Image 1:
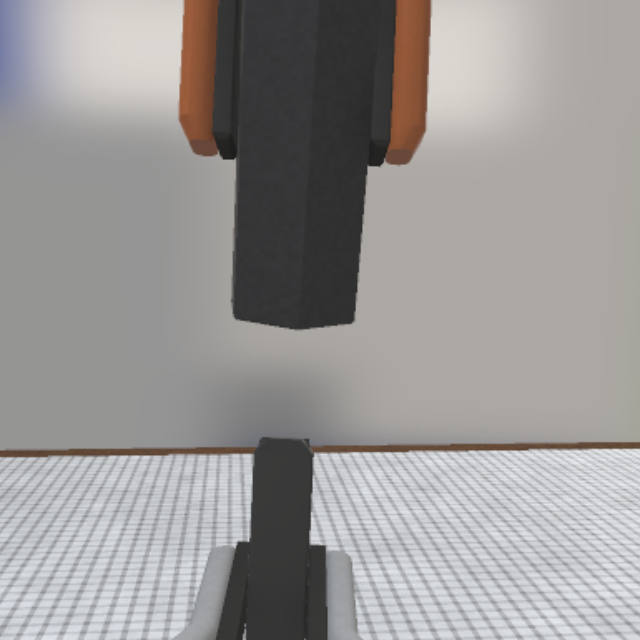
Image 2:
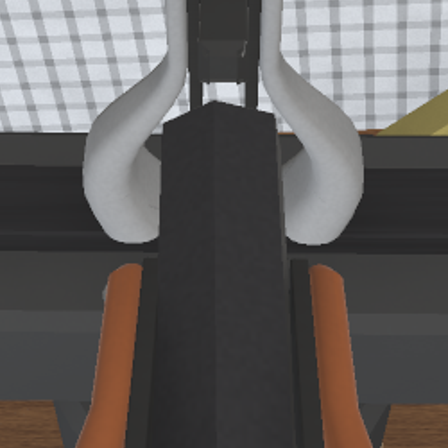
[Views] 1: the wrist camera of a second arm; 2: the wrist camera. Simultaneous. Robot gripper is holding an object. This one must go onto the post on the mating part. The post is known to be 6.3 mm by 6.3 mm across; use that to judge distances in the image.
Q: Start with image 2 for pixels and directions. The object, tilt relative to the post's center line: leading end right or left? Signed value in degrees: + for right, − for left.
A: -1
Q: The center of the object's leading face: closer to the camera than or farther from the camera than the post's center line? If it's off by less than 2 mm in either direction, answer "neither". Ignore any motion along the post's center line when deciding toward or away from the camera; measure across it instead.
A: neither
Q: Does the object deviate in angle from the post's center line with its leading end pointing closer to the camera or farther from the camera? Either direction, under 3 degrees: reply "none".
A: Closer
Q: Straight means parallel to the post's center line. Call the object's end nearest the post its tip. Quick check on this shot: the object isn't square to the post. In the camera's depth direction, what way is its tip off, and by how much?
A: Toward the camera, 20°
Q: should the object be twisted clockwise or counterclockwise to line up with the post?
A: clockwise
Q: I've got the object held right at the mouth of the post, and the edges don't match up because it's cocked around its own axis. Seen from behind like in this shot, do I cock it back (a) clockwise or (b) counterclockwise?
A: a
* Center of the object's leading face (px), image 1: [290, 313]
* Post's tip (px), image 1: [285, 438]
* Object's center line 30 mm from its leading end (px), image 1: [308, 12]
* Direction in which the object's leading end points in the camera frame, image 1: [-0.07, 0.94, 0.33]
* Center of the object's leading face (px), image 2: [222, 134]
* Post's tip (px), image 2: [223, 68]
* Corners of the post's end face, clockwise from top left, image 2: [202, 50], [244, 50], [243, 85], [202, 84]
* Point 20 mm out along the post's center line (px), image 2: [221, 170]
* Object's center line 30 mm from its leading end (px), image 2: [226, 402]
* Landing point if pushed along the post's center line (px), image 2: [223, 68]
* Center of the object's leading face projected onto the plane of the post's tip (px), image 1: [285, 438]
